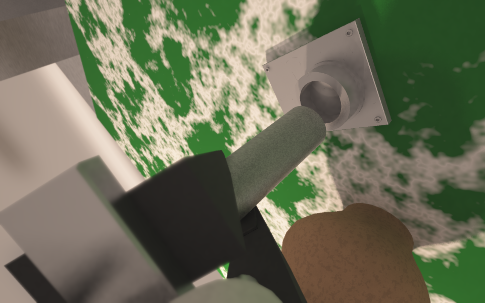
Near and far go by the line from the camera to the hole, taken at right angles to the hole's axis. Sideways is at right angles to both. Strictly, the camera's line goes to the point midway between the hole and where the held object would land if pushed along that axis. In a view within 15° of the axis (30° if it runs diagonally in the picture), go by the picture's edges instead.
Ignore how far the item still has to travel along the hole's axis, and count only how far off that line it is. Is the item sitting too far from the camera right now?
Yes

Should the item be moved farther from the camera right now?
No

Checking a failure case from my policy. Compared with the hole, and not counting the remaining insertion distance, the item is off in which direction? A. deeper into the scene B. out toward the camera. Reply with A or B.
A

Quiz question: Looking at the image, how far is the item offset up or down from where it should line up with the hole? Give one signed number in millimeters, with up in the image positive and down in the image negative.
-7.2 mm

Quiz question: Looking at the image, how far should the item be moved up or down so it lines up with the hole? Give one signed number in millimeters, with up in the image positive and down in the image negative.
+7.2 mm

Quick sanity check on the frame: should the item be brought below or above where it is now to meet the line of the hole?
Above
